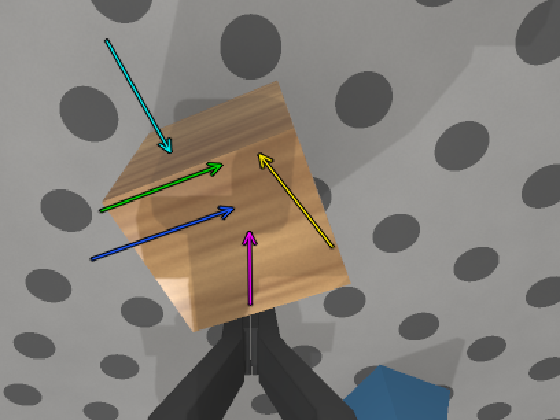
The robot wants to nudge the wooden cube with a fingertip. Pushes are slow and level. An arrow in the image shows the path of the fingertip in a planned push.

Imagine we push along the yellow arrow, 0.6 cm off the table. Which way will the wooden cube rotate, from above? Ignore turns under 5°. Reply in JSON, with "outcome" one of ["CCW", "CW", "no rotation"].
{"outcome": "CCW"}
